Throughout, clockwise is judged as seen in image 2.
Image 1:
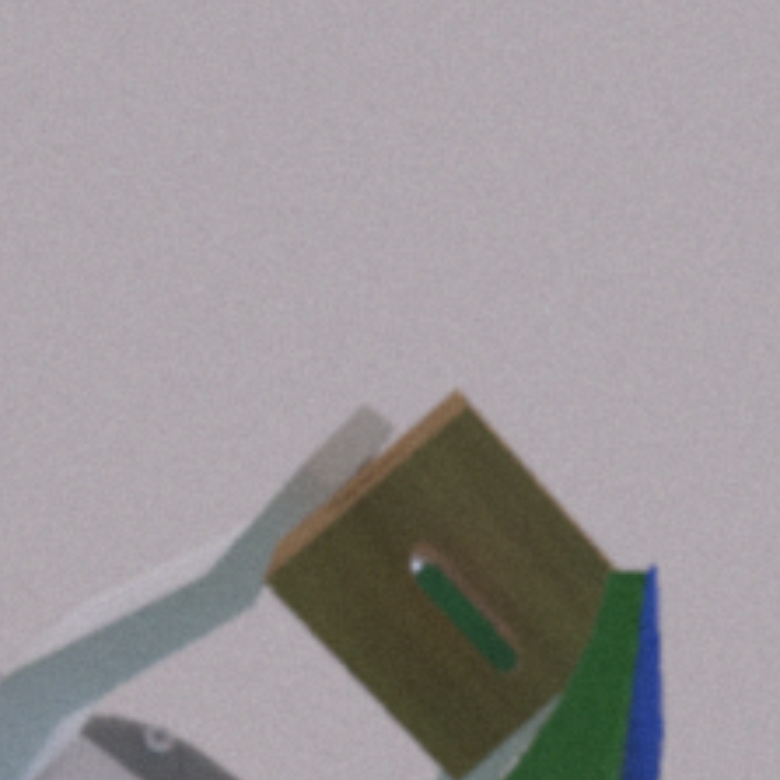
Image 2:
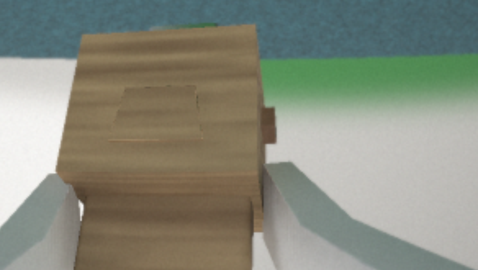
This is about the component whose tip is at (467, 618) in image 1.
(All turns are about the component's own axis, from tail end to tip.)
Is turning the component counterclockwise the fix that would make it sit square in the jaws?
no

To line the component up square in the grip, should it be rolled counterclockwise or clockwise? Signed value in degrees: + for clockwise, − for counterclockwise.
10
